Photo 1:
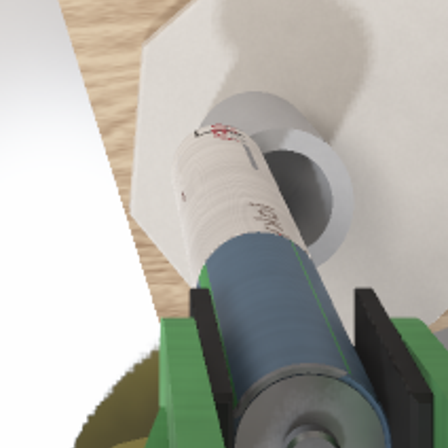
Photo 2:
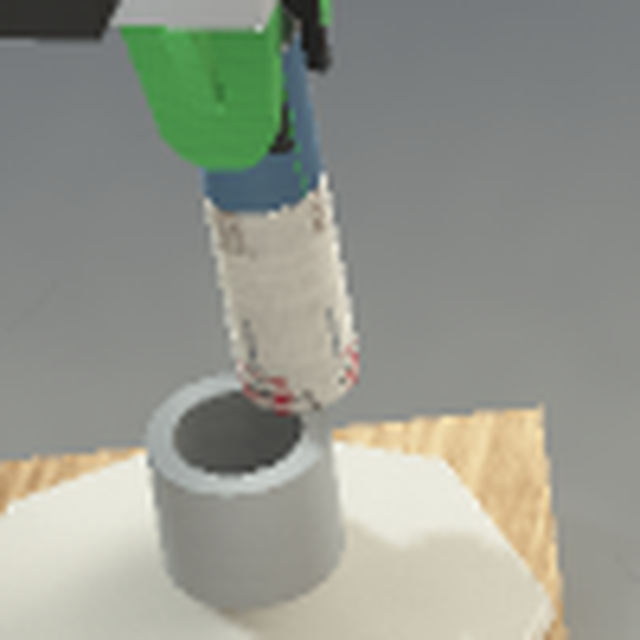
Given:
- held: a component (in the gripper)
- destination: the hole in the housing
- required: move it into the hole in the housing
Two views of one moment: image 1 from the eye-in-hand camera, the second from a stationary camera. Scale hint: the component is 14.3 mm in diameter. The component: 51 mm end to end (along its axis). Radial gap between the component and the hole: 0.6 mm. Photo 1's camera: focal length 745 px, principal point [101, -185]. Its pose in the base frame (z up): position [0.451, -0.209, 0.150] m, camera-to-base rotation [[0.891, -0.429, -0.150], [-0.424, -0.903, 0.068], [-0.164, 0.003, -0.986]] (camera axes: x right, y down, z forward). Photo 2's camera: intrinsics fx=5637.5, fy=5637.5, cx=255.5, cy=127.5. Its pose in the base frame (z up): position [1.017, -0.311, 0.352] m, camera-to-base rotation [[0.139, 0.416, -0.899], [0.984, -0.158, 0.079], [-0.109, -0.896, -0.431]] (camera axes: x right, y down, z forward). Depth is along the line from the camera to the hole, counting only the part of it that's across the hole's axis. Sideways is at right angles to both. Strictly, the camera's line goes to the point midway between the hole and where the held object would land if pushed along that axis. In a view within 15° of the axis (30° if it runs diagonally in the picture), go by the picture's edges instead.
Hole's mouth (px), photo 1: [282, 201]
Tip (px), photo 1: [218, 170]
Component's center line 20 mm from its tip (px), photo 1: [243, 246]
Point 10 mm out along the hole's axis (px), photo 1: [302, 234]
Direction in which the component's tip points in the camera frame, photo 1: [0.00, 0.00, 1.00]
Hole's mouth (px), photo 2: [237, 432]
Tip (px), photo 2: [300, 377]
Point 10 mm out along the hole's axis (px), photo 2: [228, 368]
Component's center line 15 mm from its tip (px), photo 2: [281, 277]
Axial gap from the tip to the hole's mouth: 1 mm
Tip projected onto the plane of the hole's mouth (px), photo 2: [301, 382]
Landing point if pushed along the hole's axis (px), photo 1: [217, 168]
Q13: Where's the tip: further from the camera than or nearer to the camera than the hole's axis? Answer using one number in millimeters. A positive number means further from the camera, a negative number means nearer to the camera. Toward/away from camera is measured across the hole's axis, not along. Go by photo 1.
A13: -9
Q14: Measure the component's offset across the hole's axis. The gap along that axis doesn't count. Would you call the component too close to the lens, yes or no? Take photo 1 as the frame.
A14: Yes
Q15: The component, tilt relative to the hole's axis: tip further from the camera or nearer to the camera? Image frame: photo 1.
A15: Nearer
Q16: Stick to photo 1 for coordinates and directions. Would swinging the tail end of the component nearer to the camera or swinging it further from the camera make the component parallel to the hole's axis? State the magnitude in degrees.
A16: 2 degrees nearer
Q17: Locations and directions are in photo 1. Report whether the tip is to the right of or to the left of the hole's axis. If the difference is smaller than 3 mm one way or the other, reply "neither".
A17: Left
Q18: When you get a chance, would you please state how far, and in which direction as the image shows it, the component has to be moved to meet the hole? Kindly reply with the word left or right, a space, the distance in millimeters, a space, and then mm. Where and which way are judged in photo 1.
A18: right 7 mm
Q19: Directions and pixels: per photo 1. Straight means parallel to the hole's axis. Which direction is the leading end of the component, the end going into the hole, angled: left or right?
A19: right
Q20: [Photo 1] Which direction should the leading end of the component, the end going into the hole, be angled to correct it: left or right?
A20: left
